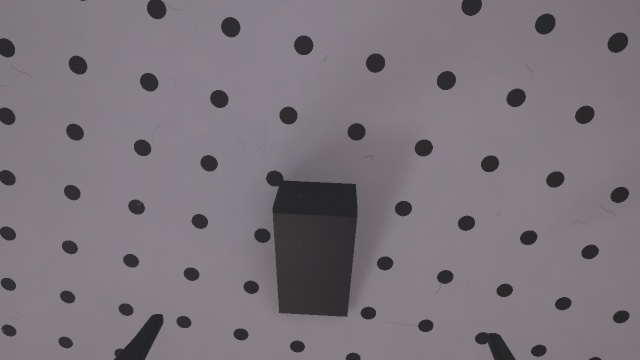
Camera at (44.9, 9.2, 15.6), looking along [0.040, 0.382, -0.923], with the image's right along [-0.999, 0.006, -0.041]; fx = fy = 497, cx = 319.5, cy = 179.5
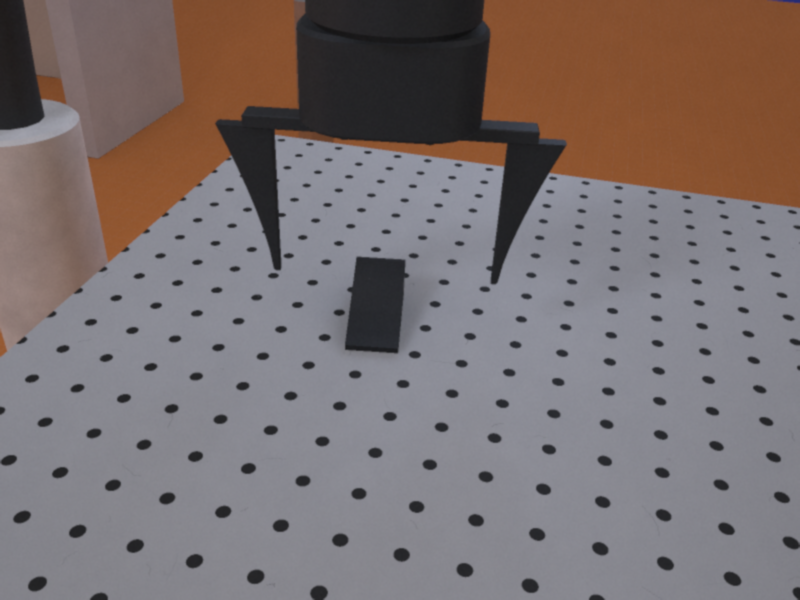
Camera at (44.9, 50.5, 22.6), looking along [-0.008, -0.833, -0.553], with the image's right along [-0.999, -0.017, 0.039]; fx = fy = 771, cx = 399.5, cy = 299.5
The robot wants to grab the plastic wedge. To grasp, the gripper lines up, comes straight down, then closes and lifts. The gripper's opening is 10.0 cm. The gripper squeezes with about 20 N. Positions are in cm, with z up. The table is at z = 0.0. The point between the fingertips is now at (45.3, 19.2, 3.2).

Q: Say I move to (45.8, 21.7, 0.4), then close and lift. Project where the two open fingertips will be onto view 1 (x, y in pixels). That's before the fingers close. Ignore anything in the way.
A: (183, 324) and (445, 339)

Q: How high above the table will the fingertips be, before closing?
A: 0.4 cm

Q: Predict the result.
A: The fingers miss it, and close on air.

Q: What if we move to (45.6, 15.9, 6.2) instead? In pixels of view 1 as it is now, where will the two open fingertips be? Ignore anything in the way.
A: (89, 283) and (527, 307)

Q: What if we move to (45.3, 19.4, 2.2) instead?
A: (174, 302) and (478, 319)

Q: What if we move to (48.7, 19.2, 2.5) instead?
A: (69, 302) and (376, 320)

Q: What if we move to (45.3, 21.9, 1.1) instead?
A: (191, 342) and (463, 358)

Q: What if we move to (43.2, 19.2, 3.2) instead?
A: (230, 320) and (557, 338)

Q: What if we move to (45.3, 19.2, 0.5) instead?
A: (188, 271) and (467, 286)
